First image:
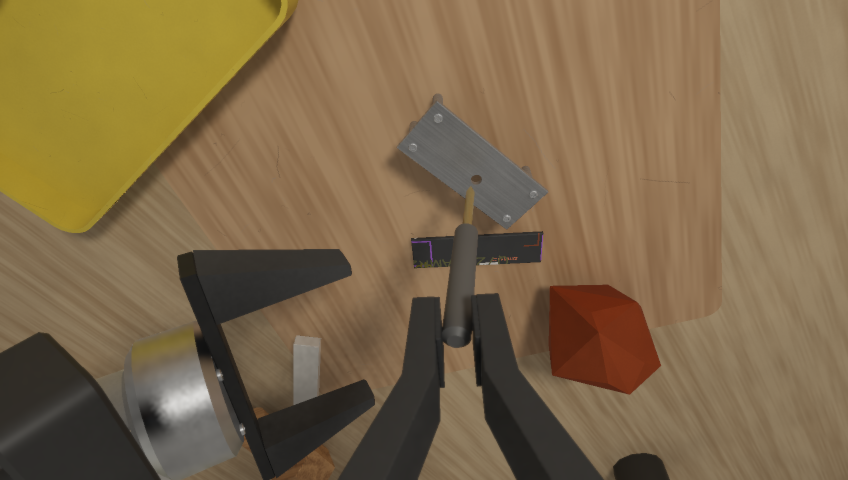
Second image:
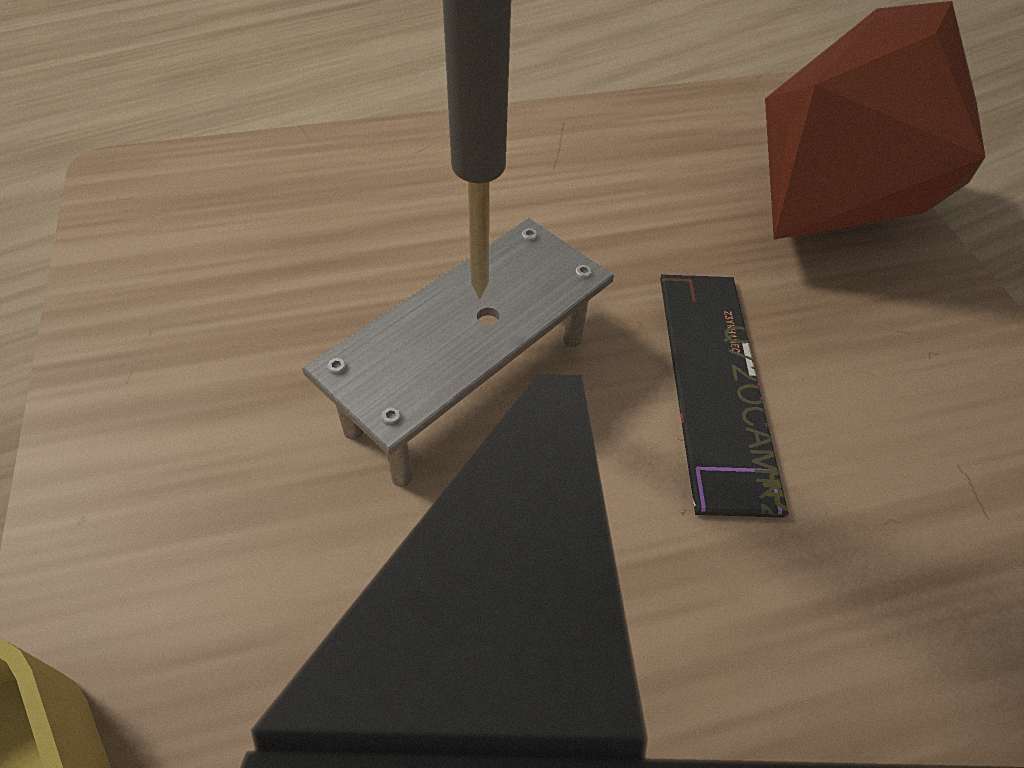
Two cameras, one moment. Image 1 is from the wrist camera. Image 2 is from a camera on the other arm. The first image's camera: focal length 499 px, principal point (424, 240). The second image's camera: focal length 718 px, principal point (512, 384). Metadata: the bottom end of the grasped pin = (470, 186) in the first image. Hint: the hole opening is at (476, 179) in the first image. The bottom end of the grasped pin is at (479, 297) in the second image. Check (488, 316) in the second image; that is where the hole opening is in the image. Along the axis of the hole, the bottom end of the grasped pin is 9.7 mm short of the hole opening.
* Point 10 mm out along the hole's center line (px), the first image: (477, 189)
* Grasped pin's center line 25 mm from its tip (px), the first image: (468, 214)
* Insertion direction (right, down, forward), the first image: [0.01, -0.58, 0.82]
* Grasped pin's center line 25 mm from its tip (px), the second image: (479, 219)
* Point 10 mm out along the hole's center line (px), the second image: (488, 286)
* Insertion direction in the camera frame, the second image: [-0.04, 0.59, 0.81]
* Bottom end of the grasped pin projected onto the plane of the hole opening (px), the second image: (479, 326)
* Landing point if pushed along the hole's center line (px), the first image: (469, 176)
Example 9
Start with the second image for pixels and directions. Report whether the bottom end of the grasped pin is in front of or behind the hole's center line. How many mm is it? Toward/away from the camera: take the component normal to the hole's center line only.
In front, 3.2 mm
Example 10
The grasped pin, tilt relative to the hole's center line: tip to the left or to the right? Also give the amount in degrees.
0°
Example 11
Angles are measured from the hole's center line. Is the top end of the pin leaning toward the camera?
Yes
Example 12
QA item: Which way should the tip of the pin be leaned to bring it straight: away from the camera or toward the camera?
The tip should be leaned 6° toward the camera.
